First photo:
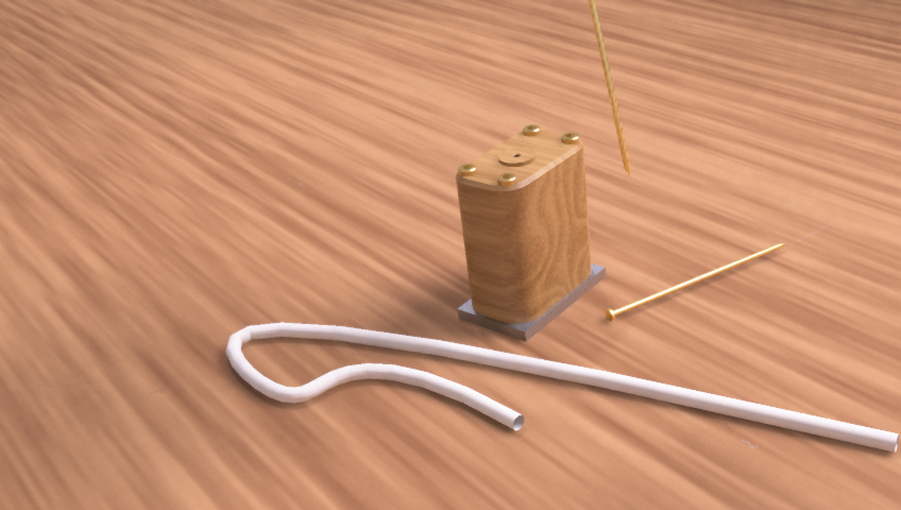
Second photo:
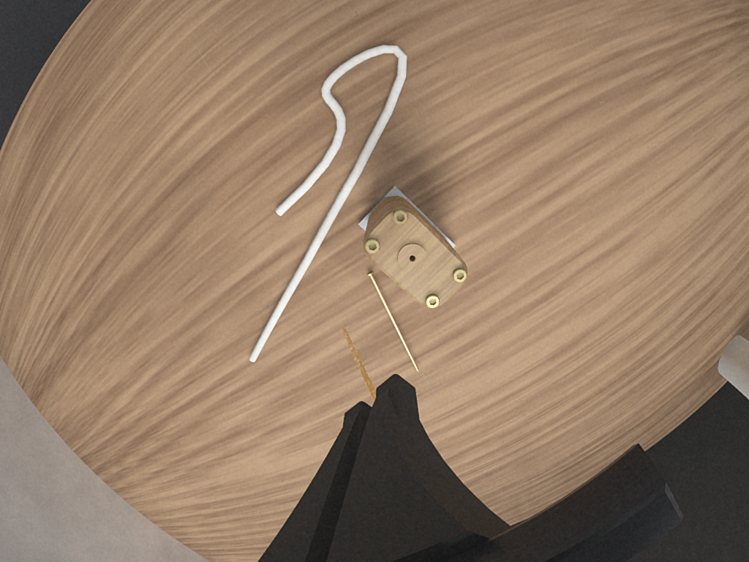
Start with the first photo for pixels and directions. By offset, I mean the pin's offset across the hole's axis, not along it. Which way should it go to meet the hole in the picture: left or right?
Left
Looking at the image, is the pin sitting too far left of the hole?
No
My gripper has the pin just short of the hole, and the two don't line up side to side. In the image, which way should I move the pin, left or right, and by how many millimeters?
Left, 34.7 mm
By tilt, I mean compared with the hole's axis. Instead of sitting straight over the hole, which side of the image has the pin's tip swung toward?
Right
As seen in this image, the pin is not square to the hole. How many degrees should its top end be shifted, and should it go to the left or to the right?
8 degrees, to the right
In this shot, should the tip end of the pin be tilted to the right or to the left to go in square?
It should be tilted to the left.
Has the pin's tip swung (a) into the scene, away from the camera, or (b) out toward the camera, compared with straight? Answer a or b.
b
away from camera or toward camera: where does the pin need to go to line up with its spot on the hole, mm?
away from camera, 25.3 mm
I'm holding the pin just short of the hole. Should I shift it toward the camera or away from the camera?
I should shift it away from the camera.
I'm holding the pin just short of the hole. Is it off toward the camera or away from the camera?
It's off toward the camera.
